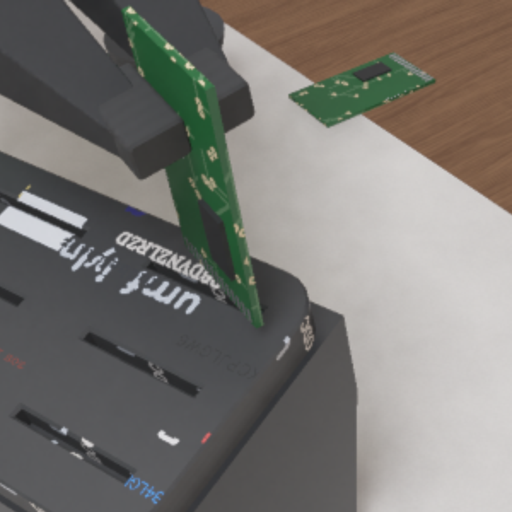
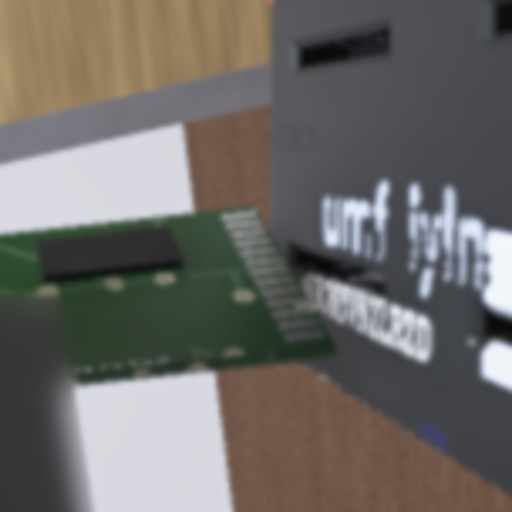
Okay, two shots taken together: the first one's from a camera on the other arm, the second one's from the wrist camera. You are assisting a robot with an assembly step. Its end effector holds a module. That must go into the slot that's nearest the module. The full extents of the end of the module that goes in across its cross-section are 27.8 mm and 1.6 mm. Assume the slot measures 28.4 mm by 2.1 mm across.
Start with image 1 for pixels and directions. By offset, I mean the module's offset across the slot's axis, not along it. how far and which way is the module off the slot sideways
3.8 mm right
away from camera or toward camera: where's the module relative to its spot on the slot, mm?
toward camera, 3.5 mm
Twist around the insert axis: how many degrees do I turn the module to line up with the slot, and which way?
23°, counterclockwise
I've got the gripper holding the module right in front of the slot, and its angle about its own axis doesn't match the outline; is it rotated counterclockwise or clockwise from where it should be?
It's rotated 23° clockwise from where it should be.
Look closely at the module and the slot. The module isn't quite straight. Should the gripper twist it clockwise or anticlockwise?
anticlockwise
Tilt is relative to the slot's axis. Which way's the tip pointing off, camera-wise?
Toward the camera.
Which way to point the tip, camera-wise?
Away from the camera.
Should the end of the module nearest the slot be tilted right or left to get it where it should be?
right
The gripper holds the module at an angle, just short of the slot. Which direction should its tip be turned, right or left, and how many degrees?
Right, 3 degrees
